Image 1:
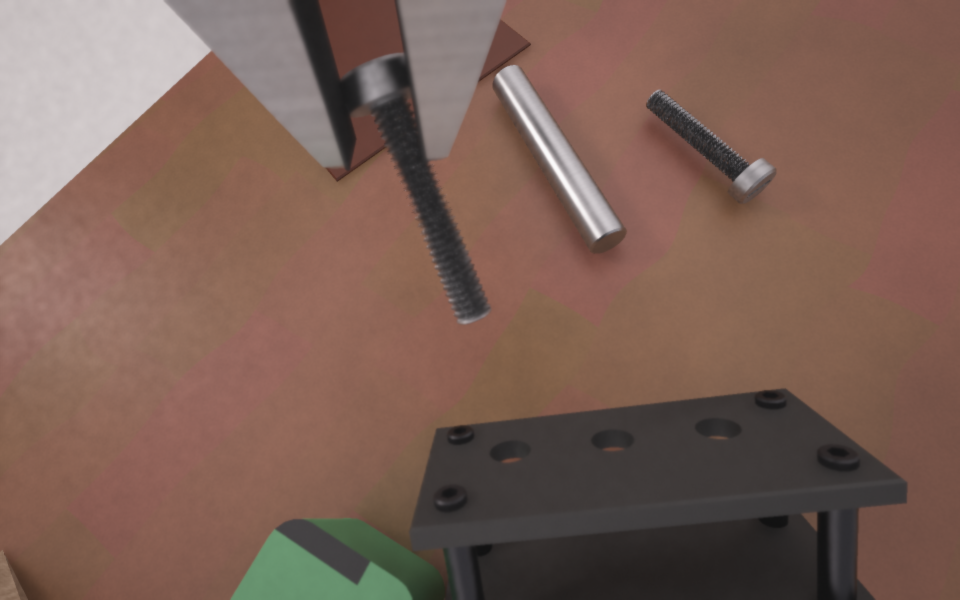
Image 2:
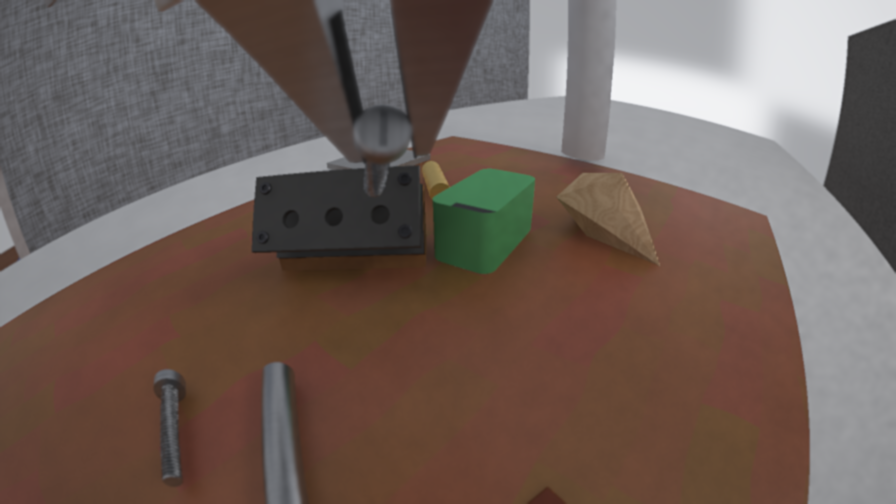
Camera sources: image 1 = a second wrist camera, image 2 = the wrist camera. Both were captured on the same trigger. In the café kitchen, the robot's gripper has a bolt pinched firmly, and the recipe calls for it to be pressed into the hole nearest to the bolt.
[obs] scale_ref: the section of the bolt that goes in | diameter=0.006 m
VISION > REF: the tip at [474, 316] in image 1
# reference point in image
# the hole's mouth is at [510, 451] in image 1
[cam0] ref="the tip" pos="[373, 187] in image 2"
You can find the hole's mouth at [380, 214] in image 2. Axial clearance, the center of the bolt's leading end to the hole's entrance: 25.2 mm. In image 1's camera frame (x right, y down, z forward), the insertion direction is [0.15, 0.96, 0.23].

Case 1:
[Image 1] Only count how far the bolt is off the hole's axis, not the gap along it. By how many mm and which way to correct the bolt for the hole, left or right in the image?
2.4 mm right

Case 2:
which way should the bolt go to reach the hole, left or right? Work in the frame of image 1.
right

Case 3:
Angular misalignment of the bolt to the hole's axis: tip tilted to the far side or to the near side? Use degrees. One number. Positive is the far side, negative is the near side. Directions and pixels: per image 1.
0

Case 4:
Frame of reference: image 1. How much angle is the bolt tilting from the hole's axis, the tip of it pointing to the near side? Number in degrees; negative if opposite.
0

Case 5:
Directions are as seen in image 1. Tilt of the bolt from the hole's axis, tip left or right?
Right

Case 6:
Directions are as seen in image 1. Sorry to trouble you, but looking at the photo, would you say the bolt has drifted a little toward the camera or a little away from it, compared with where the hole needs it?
toward
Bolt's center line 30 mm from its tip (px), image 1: [398, 128]
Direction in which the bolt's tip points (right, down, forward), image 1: [0.36, 0.91, 0.23]
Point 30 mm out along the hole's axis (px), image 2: [362, 192]
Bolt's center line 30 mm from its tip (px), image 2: [380, 145]
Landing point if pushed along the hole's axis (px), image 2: [386, 206]
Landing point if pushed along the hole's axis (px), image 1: [497, 461]
